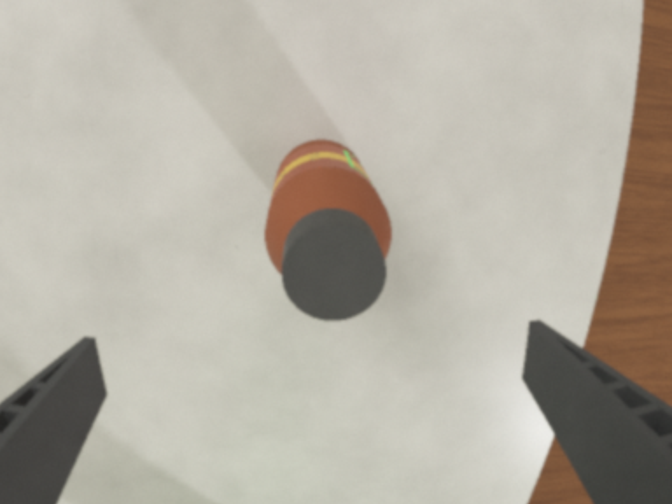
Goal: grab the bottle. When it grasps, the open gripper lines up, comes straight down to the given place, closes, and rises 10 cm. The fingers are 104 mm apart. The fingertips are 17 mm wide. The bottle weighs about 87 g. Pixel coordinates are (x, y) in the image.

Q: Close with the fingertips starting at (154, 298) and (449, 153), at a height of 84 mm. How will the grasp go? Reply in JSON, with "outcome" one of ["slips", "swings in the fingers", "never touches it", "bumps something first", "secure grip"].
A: {"outcome": "secure grip"}
